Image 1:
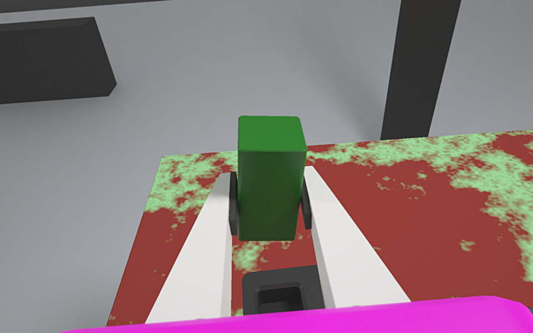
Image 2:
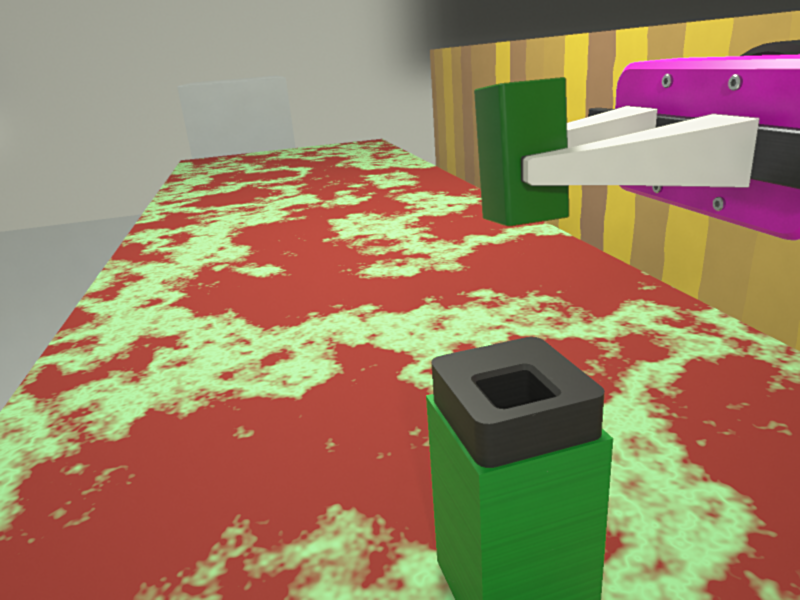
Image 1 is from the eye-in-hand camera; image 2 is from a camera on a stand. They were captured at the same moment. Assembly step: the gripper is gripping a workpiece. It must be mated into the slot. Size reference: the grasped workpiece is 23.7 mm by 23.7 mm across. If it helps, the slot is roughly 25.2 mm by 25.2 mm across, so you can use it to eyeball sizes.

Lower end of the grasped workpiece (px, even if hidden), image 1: (265,220)
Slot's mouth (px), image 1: (280,306)
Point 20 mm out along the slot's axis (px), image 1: (279,284)
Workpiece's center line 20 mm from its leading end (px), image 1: (267,185)
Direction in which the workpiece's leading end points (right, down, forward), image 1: [-0.04, 0.80, 0.60]
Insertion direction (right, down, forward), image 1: [0.06, 0.79, 0.61]
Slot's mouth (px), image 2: (514,384)
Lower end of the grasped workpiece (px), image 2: (524,218)
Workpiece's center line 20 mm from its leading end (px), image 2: (521,160)
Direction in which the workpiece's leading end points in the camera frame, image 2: [0.11, 0.95, 0.28]
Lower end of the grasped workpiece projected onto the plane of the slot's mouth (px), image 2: (523,388)
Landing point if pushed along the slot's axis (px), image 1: (273,310)

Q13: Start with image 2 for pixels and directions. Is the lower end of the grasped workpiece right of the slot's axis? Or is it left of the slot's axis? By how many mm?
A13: 4 mm right

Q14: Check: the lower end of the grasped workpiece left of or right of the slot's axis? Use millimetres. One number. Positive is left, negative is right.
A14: -4

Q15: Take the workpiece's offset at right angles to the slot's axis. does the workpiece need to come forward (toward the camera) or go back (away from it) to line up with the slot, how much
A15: back, 3 mm

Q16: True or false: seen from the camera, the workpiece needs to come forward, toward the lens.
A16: False

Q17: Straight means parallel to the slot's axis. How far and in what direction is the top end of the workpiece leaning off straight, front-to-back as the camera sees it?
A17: 6° away from the camera

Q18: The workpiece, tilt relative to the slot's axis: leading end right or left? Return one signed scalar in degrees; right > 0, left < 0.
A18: 3

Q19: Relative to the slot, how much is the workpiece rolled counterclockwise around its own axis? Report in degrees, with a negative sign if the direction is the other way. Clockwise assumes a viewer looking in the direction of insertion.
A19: -2

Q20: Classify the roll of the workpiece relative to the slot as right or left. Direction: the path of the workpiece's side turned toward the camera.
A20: Left
